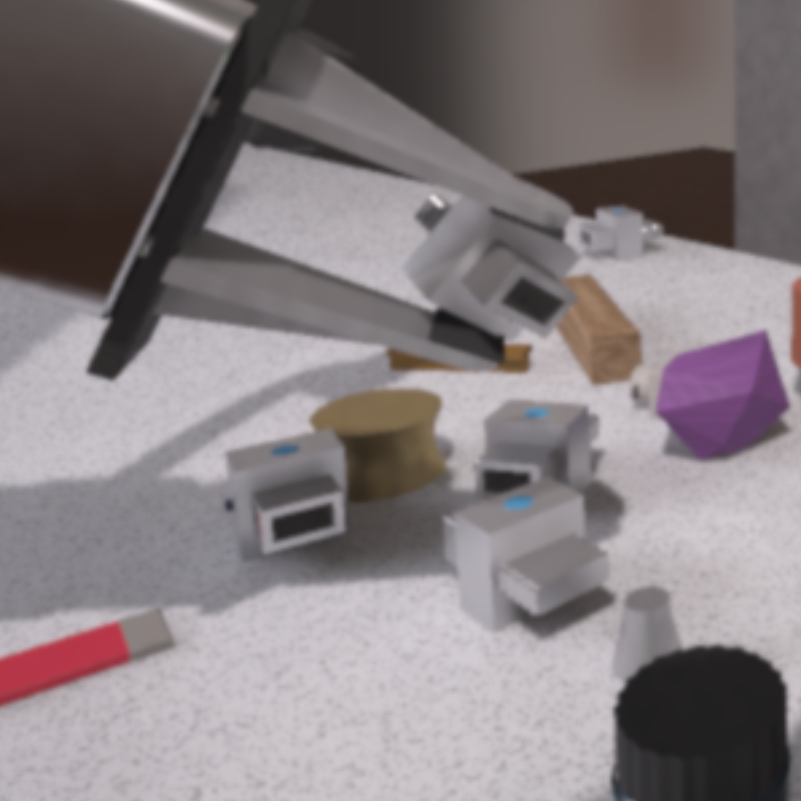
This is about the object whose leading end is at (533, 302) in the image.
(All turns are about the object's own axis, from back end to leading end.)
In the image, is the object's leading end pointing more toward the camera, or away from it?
Toward
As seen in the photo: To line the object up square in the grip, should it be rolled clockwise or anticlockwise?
Anticlockwise
